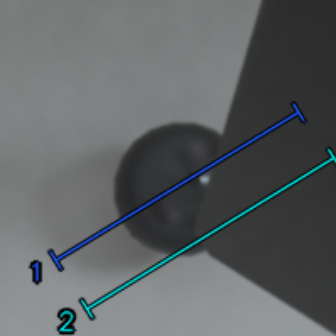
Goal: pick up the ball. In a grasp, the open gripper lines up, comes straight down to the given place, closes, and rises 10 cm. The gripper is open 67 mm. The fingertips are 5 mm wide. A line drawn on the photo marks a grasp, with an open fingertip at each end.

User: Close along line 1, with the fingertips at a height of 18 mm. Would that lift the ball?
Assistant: Yes.
